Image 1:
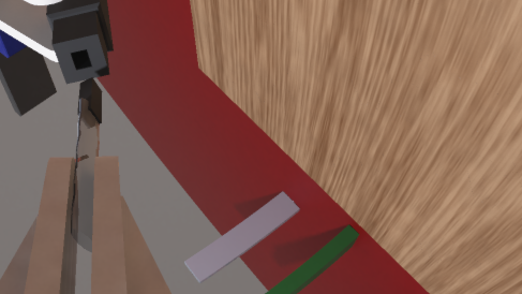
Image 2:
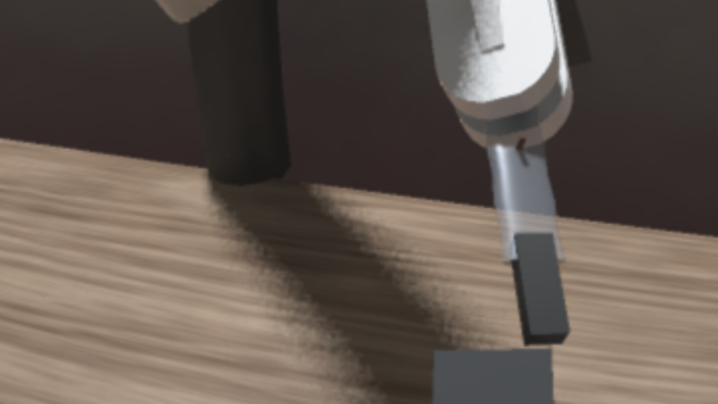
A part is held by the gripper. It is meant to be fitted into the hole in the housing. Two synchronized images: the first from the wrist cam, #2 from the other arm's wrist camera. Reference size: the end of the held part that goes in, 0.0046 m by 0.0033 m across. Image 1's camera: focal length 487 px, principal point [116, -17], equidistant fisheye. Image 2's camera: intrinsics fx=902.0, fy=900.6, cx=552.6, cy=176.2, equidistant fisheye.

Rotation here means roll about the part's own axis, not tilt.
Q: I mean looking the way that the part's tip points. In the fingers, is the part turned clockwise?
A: No

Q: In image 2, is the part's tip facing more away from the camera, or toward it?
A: Toward

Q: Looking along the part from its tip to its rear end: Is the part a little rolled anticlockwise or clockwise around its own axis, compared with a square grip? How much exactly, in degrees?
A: Clockwise, 26.9 degrees

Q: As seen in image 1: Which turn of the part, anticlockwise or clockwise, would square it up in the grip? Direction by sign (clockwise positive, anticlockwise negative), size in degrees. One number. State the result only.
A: +26.9

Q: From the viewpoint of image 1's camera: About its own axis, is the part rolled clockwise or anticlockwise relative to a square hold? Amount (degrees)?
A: Anticlockwise, 26.9 degrees
